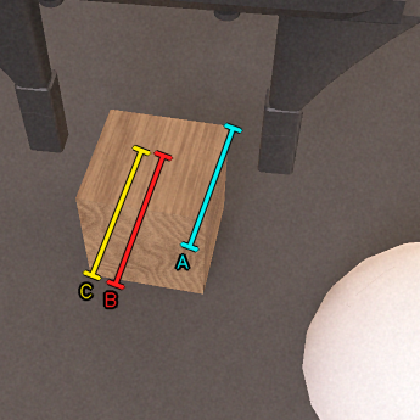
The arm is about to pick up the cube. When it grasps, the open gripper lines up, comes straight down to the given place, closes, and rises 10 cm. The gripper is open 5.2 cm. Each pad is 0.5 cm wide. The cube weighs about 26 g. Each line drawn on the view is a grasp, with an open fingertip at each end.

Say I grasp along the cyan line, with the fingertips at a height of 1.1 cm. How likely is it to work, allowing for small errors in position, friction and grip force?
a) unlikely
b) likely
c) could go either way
a
